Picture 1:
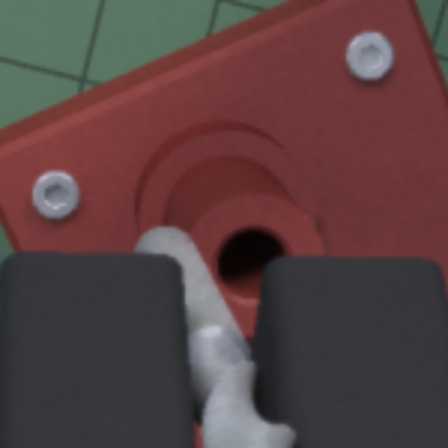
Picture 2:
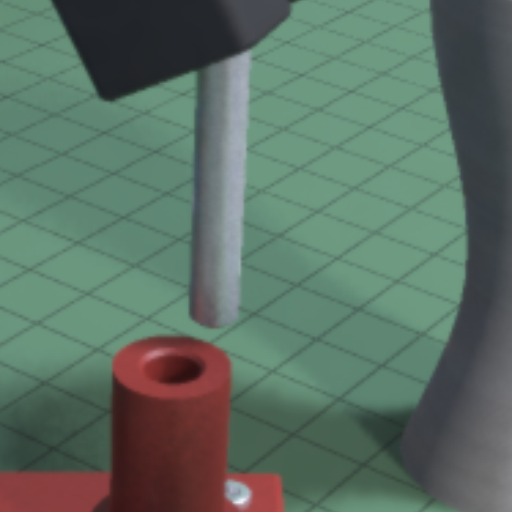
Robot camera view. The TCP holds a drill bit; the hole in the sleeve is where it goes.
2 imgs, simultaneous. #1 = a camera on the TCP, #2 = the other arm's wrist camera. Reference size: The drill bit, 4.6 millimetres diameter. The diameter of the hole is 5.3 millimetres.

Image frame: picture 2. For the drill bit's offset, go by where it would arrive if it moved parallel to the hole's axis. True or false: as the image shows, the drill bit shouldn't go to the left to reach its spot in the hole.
False

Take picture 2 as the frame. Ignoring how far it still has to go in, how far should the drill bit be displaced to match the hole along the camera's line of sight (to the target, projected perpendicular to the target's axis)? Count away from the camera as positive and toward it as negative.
-5.8 mm

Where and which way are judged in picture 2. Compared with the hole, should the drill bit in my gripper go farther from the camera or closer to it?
It should go closer to the camera.
